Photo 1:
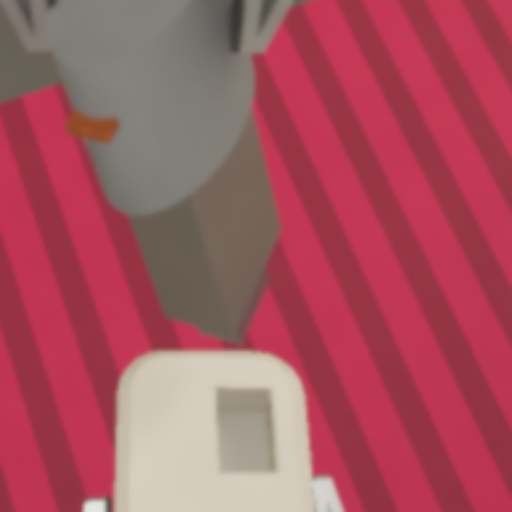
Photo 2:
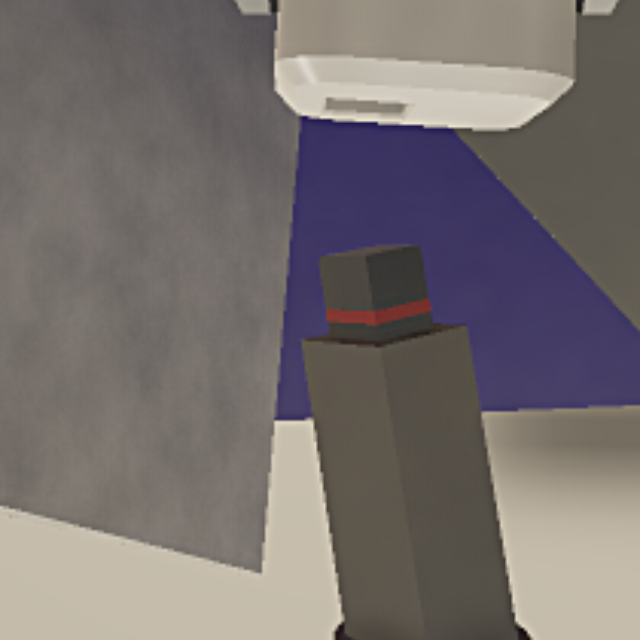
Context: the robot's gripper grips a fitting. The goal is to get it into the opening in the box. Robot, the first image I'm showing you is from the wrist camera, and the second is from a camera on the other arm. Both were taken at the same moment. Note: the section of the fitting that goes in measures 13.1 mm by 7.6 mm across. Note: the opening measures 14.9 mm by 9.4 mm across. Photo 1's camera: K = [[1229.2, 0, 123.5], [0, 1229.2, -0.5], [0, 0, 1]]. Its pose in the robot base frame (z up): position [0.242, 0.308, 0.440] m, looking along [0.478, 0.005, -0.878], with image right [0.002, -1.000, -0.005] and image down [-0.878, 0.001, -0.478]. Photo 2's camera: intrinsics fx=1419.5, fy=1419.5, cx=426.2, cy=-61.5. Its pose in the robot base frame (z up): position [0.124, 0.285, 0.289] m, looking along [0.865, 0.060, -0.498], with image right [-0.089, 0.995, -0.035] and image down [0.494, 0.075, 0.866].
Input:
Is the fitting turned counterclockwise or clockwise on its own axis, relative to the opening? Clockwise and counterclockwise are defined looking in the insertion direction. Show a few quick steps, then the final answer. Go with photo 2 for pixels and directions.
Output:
Across its tip, its midline runs from [342, 256] to [393, 245]
Matched to the opening, that would run from [339, 255] to [396, 245]
So it's rolled about 25° clockwise
Answer: clockwise
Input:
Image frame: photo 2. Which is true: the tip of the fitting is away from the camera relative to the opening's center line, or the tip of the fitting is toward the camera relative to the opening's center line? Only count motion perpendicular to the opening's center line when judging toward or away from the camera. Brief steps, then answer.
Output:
Photo 2: tip at [367, 250], opening at [365, 109]
Photo 1: tip at [235, 308], opening at [245, 427]
Let g be the gap along the axis, d the offset away from photo 2's camera, and s the offset to the right in photo 2
s ≈ 1.4 mm
In photo 2 it looks 17.3 mm out along the axis: 0.99 g + 0.12 d = 17.3
In photo 1 it looks 18.2 mm out along the axis: 0.43 g + 0.88 d - 0.2 s = 18.2
Solving: g = 15.9 mm, d = 13.2 mm
Answer: away
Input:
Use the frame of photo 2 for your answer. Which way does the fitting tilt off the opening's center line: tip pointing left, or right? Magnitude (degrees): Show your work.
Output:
Tip at [367, 250]
30 mm back along its center line: [407, 501]
If it were straight, that would be at [351, 509]
The difference has a component of 56.0 px right
At about 8.37 px/mm, that's 56.0 / 8.37 = 6.7 mm
Its back end leans asin(6.7 / 30) = 13° that way, so its tip points left
Answer: left, 13°
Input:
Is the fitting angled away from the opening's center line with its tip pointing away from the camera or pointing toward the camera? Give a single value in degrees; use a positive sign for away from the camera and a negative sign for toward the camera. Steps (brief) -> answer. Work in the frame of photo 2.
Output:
If it were straight, the fitting would be seen about 89° from end-on
It's seen about 94° from end-on
Its back end leans 94 - 89 = 5° away from the camera, so its tip points toward the camera
Answer: -5
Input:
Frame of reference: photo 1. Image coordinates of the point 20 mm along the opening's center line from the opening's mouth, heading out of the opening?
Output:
[253, 369]
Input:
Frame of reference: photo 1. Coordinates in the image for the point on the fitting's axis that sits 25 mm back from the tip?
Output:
[207, 213]
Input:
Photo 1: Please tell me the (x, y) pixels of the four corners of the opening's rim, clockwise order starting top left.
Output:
[215, 385], [270, 386], [276, 471], [219, 470]
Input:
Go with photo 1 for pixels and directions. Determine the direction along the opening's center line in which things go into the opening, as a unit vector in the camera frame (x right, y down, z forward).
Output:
[0.01, 0.70, 0.71]
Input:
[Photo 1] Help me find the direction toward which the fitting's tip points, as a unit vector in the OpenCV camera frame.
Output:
[0.23, 0.74, 0.63]
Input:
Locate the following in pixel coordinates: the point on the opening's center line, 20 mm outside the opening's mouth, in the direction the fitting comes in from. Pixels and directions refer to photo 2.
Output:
[354, 284]
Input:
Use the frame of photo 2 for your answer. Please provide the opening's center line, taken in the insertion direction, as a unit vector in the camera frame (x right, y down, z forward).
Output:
[0.06, -0.97, 0.24]
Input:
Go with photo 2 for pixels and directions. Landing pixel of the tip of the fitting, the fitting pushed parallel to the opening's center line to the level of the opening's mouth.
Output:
[376, 122]
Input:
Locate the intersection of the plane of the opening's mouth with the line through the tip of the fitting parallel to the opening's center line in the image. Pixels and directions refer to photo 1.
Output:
[230, 355]
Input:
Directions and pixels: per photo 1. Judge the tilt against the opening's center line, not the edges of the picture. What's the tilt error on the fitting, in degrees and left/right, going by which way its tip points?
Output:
14° right
